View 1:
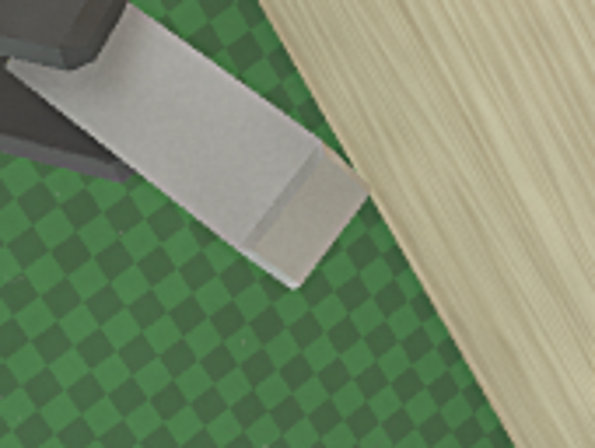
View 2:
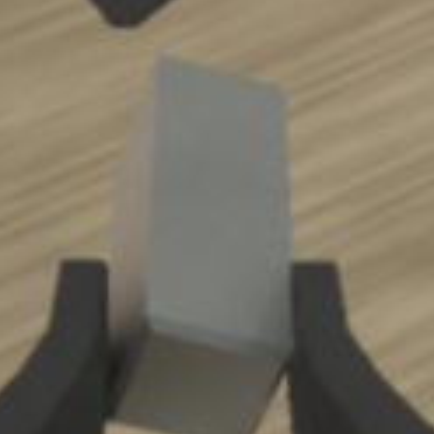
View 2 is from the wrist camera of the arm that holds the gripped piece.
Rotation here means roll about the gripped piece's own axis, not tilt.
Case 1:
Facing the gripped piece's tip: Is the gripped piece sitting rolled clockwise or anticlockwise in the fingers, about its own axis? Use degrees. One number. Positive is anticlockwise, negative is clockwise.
18.0
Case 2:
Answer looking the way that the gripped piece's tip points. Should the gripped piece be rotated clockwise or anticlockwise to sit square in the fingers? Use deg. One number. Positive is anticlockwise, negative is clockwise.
18.0
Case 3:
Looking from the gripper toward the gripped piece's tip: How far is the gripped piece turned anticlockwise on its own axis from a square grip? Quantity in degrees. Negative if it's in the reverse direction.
-18.0
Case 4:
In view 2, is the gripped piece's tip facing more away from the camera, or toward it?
Away
